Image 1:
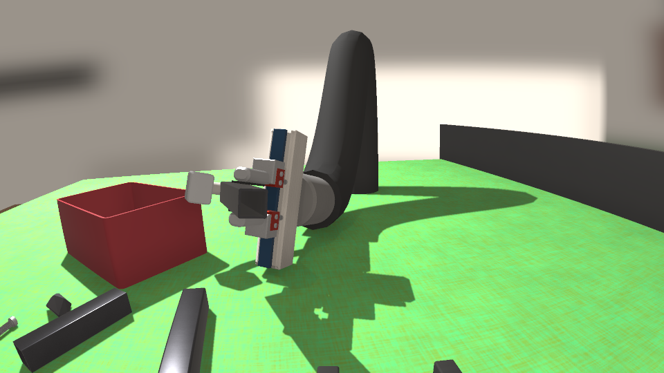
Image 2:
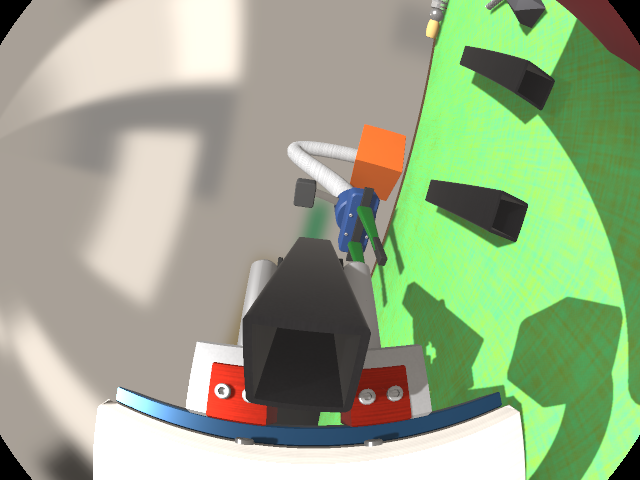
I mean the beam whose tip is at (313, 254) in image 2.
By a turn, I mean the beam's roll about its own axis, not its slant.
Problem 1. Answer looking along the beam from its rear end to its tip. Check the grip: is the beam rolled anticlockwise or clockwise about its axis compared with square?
clockwise
